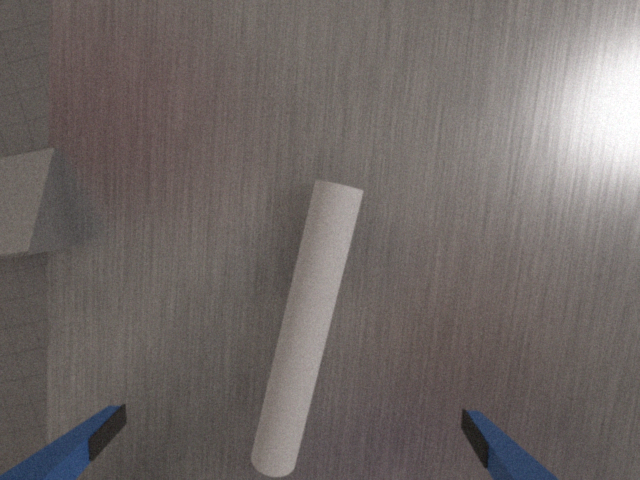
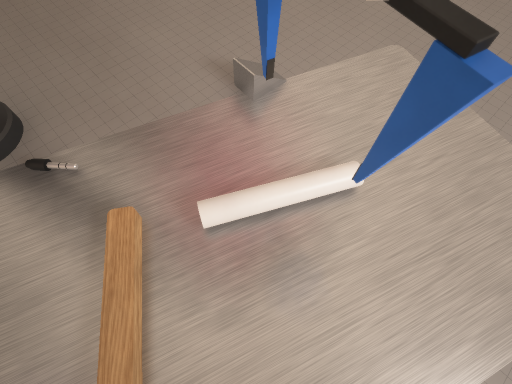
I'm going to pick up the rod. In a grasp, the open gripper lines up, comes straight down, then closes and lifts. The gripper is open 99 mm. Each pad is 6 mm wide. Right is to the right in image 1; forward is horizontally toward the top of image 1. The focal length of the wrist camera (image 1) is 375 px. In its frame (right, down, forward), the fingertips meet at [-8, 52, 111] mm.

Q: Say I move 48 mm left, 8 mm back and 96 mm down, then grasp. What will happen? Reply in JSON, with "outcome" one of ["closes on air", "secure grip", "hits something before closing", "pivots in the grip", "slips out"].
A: {"outcome": "hits something before closing"}

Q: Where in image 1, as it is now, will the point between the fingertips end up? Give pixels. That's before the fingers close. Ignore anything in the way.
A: [222, 328]

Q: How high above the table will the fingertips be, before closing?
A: 13 mm
